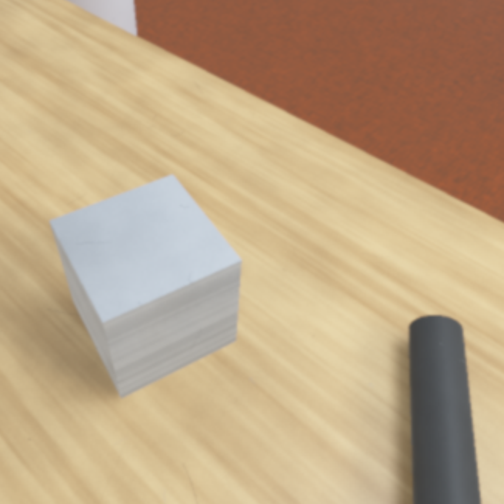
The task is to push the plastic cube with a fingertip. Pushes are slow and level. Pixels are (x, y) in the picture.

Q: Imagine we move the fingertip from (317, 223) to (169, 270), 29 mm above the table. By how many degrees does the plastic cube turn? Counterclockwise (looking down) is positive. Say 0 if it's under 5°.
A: 0
